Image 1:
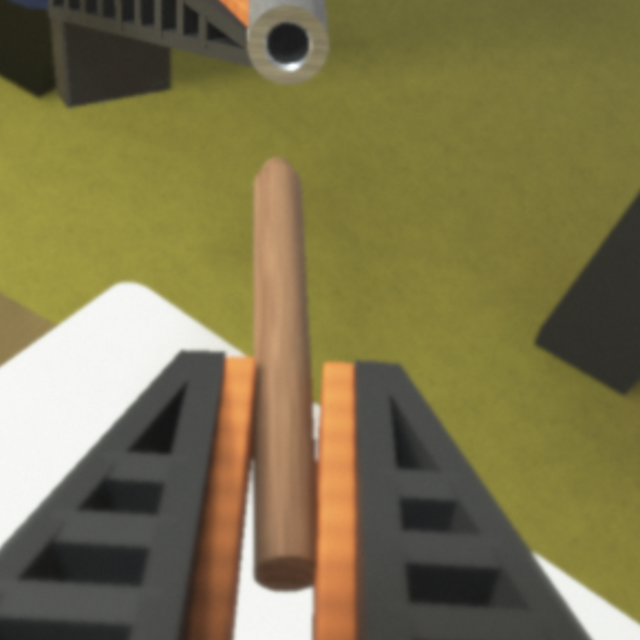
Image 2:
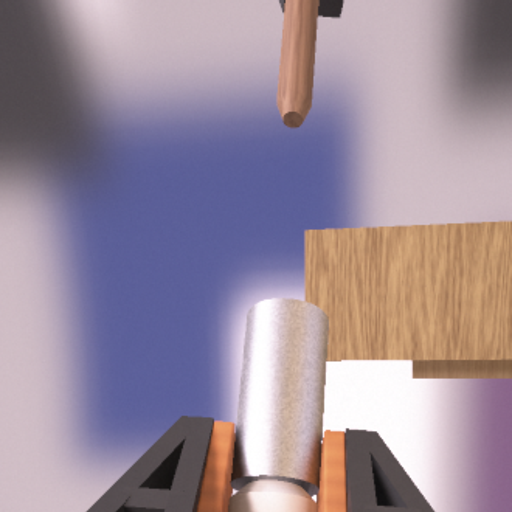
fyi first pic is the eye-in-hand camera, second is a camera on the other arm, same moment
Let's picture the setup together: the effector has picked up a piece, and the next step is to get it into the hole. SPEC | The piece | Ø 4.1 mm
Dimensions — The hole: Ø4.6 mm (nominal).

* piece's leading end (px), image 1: (277, 169)
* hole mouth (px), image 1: (288, 46)
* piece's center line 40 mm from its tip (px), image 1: (286, 552)
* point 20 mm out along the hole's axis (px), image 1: (292, 151)
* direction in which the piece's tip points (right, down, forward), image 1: [-0.04, -0.76, 0.65]
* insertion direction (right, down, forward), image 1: [-0.03, -0.76, 0.65]
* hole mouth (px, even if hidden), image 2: (287, 320)
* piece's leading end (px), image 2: (292, 120)
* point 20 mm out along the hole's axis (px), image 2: (299, 165)
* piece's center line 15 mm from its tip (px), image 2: (300, 20)
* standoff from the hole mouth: 24.7 mm
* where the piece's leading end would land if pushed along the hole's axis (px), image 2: (277, 312)
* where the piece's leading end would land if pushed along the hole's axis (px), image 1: (275, 33)

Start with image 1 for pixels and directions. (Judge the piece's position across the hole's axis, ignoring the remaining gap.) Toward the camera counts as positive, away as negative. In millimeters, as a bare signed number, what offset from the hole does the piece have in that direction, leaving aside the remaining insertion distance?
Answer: 1.4

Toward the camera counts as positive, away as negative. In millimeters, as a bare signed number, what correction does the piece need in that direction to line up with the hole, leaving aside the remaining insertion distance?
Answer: -1.4

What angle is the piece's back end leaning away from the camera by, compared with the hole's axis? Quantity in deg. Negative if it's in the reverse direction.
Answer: 0

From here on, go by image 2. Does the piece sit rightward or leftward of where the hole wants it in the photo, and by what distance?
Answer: Leftward, 1.2 mm

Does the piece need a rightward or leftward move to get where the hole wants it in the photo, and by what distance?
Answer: Rightward, 1.2 mm

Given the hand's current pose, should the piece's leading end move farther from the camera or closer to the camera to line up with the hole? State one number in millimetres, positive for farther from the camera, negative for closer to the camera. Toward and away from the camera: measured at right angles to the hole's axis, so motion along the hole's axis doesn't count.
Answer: 1.5
